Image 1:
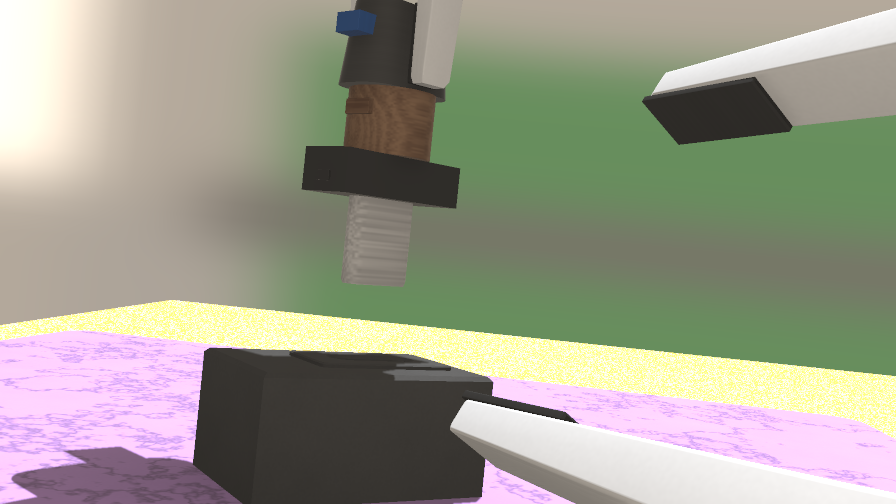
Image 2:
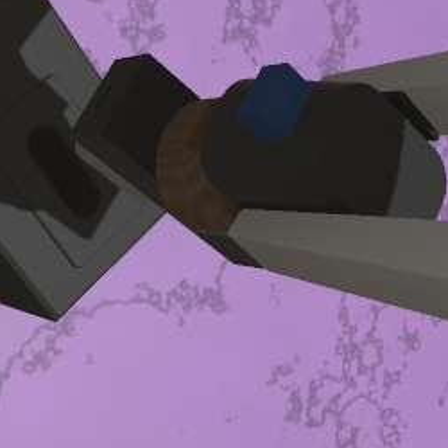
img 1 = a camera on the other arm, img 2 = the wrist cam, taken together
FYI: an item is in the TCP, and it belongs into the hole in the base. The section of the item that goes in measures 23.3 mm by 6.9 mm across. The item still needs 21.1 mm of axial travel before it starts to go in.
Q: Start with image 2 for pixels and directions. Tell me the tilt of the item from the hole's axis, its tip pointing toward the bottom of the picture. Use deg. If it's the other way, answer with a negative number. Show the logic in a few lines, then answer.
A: Tip at (114, 165)
50 mm back along its center line: (256, 166)
If it were straight, that would be at (256, 166)
The difference has a component of 0.0 px toward the bottom of the picture
At about 5.76 px/mm, that's 0.0 / 5.76 = 0.0 mm
Its tail end leans asin(0.0 / 50) = 0° that way
Answer: 0
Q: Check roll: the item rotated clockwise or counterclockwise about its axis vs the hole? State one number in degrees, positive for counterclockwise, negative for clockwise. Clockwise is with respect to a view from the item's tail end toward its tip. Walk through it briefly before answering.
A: Across its tip, its midline runs from (107, 178) to (122, 153)
Matched to the hole, that would run from (104, 175) to (125, 156)
So it's rolled about 17° counterclockwise
Answer: 17
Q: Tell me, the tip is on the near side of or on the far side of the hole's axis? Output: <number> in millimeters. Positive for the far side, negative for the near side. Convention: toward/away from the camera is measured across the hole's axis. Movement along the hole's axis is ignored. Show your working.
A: Image 2: tip at (114, 165), hole at (67, 172)
Image 1: tip at (373, 284), hole at (370, 358)
Let g be the gap along the axis, d the offset away from image 2's camera, and s the offset downward in image 2
s ≈ -1.7 mm
In image 2 it looks 10.4 mm out along the axis: 0.45 g + 0.89 d + 0.01 s = 10.4
In image 1 it looks 21.2 mm out along the axis: 0.99 g + 0.11 d - 0.02 s = 21.2
Solving: g = 21.3 mm, d = 0.9 mm
Answer: 0.9
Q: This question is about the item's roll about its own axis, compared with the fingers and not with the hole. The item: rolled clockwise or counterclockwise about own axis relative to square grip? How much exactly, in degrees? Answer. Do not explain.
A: Counterclockwise, 4°
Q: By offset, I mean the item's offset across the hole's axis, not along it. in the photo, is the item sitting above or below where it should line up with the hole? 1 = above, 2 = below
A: 1
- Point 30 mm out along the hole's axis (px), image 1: (381, 254)
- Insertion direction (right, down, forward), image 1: [-0.10, 0.99, 0.00]
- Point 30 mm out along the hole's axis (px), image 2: (130, 173)
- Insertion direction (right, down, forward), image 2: [-0.54, 0.00, 0.84]
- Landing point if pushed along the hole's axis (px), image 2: (71, 165)
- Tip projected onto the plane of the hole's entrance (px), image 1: (365, 357)
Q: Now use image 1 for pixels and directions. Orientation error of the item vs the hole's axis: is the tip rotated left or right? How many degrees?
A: 0°
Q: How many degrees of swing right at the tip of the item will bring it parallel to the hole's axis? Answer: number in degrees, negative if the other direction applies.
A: 0
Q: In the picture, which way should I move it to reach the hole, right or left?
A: right
